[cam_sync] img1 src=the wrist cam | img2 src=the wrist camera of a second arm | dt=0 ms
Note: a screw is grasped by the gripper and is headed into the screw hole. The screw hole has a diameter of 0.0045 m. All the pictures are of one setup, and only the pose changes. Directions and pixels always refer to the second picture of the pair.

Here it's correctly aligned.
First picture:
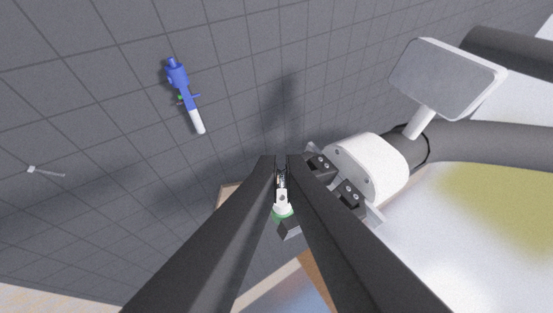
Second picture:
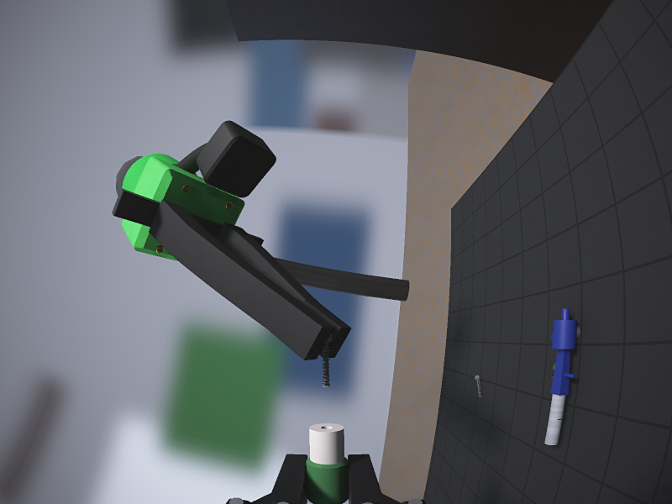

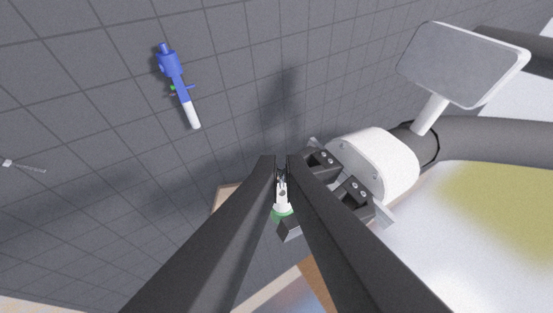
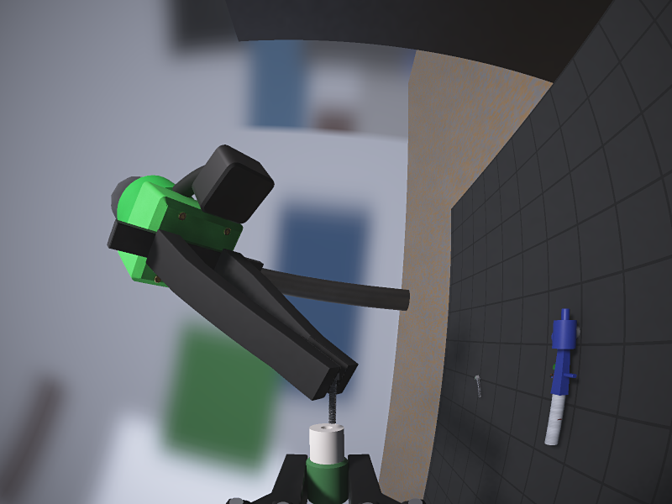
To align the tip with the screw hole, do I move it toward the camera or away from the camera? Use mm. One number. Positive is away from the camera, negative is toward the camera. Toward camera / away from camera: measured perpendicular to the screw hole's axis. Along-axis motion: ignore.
1.3
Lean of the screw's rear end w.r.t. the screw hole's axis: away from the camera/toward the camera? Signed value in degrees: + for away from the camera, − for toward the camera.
-1
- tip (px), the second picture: (332, 423)
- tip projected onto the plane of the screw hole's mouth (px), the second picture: (332, 428)

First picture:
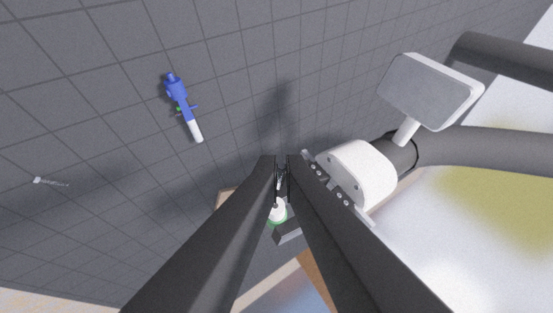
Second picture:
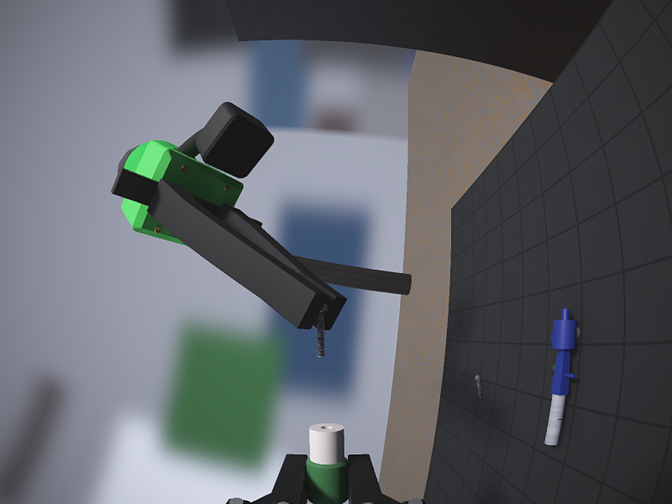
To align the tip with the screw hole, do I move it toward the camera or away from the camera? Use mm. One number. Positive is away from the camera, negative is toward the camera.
1.2
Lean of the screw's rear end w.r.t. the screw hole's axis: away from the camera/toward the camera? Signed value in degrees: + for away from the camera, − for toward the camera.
-10
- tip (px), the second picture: (321, 356)
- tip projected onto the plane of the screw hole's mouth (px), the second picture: (322, 428)

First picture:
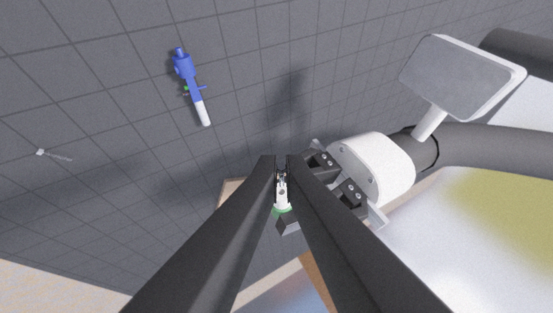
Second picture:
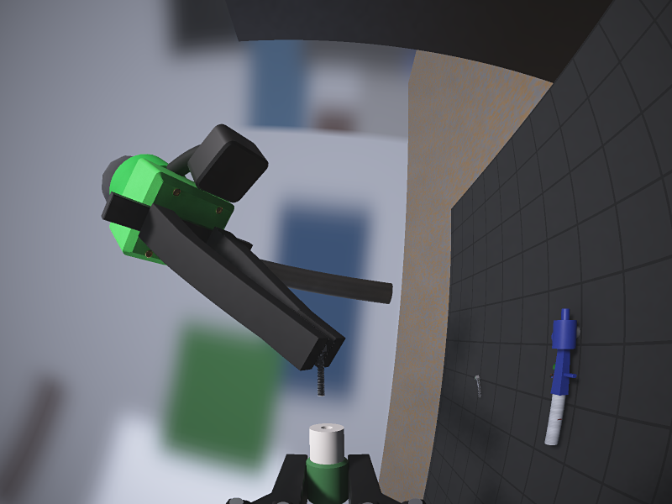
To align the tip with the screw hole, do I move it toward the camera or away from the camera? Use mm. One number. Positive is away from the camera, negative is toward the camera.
-1.0
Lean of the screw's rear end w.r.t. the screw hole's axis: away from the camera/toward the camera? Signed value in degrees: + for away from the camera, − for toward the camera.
0
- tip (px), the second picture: (321, 395)
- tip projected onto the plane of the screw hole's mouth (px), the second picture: (321, 426)

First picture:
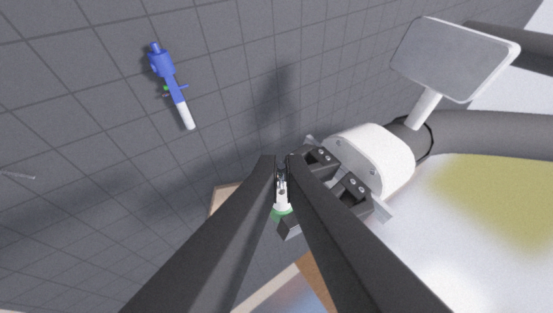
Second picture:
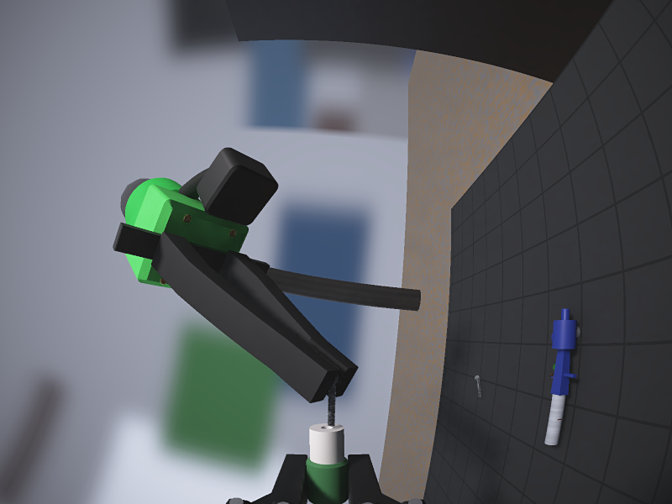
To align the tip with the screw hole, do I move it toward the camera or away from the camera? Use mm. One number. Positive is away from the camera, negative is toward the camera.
1.1
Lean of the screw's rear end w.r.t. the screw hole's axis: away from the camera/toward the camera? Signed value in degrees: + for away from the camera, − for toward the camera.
-2
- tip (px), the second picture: (331, 425)
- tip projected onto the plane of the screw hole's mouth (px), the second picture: (331, 428)

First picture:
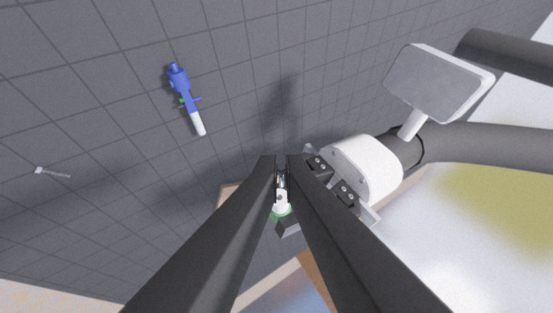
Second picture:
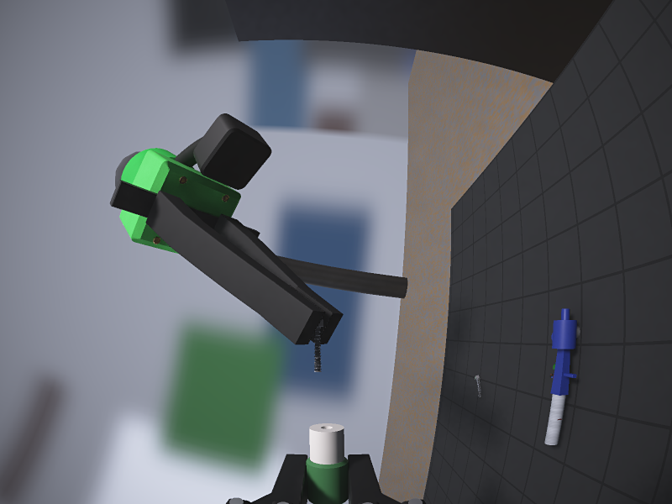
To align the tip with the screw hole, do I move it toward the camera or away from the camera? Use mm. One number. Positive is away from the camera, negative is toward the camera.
-0.3
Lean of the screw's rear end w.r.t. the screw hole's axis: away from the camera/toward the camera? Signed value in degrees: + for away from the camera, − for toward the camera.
0
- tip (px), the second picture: (317, 371)
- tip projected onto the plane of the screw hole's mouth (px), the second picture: (318, 427)
